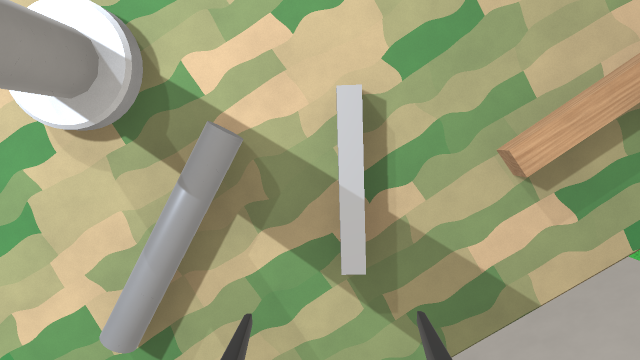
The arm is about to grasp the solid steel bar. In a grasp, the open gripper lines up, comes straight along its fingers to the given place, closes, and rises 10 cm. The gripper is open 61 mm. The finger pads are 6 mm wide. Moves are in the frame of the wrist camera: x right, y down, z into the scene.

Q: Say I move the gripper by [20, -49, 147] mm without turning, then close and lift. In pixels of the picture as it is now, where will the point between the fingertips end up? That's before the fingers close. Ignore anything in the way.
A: [355, 182]

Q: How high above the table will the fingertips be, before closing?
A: 5 mm

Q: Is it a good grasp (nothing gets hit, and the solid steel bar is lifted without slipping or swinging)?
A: Yes
